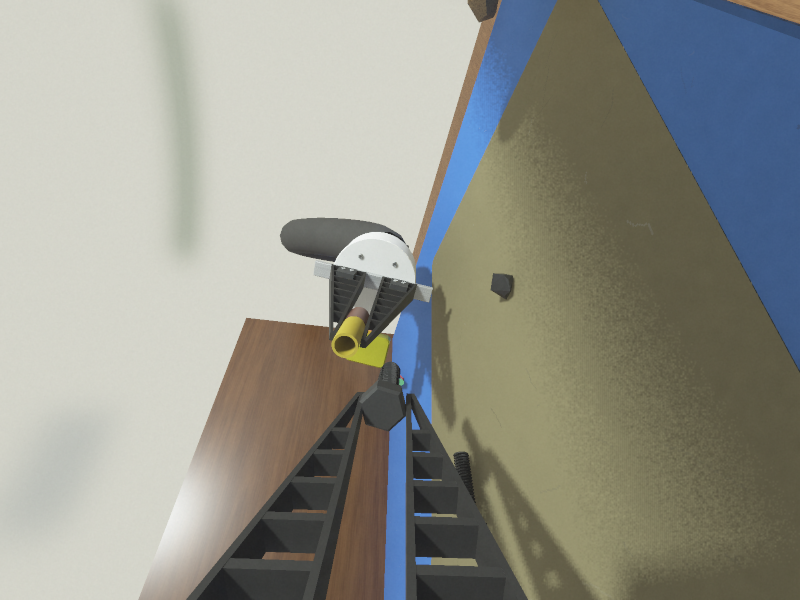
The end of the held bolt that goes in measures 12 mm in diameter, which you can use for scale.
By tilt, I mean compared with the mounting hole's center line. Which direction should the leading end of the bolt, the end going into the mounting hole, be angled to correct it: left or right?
left
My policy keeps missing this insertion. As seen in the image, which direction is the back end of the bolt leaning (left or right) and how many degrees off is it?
Left, 3 degrees
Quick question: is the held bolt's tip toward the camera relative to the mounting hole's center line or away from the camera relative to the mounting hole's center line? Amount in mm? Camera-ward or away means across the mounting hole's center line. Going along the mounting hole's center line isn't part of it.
Away, 6.8 mm
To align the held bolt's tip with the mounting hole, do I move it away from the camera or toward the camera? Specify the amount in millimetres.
Toward, 6.8 mm
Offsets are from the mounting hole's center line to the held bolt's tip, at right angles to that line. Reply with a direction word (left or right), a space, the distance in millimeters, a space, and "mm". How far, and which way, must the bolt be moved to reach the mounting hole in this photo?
left 30.7 mm
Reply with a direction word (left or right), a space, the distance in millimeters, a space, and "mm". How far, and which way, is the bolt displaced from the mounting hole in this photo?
right 30.7 mm
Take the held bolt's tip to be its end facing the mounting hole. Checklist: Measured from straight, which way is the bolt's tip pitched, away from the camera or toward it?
The tip is pitched 9° away from the camera.
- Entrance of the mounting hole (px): (344, 345)
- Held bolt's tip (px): (390, 370)
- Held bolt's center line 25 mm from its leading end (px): (387, 385)
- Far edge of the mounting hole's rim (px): (342, 355)
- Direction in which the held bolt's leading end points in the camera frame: [0.04, -0.09, 1.00]
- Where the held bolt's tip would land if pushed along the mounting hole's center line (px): (390, 369)
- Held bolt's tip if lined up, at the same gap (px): (344, 347)
